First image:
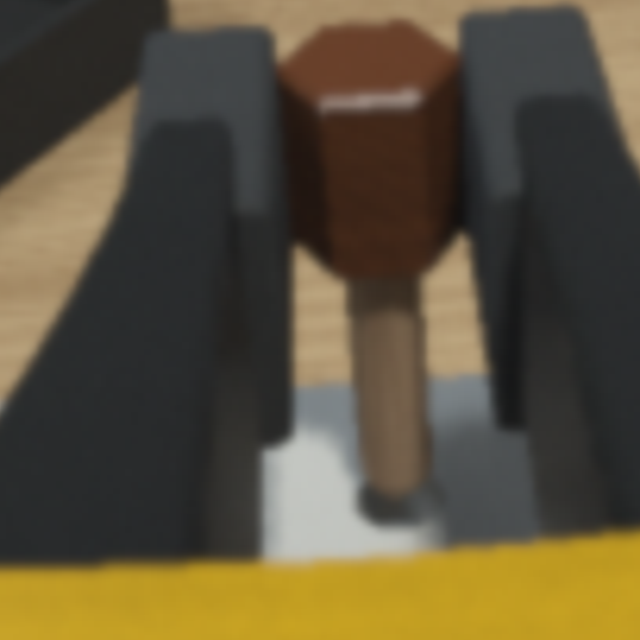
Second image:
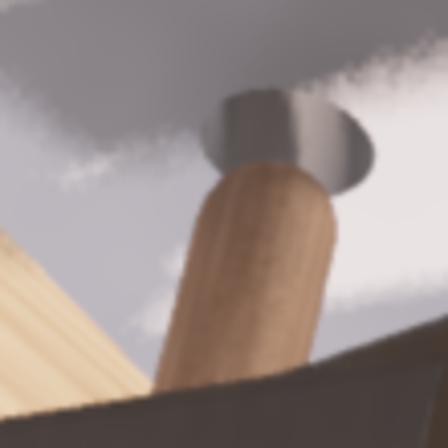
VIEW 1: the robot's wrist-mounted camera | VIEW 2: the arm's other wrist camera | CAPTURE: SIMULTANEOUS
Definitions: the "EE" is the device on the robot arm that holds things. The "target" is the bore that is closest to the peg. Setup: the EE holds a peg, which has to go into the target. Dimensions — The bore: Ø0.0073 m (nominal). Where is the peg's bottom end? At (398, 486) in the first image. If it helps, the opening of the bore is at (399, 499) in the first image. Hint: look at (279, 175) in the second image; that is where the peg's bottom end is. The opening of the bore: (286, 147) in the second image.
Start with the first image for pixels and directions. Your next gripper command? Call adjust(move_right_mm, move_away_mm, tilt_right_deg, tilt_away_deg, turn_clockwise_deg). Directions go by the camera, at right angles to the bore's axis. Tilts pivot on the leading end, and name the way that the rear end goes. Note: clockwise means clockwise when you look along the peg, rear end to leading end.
adjust(0.0, 0.0, 0, 0, 0)
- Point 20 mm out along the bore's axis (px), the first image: (385, 296)
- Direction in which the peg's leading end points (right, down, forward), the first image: [0.05, 0.91, 0.40]
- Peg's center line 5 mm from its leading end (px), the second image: (254, 279)
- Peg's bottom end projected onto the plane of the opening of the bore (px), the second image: (287, 146)
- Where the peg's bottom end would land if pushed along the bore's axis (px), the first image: (399, 499)

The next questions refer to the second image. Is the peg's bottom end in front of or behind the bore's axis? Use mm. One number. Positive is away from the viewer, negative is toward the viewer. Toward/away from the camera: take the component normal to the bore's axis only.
0.0
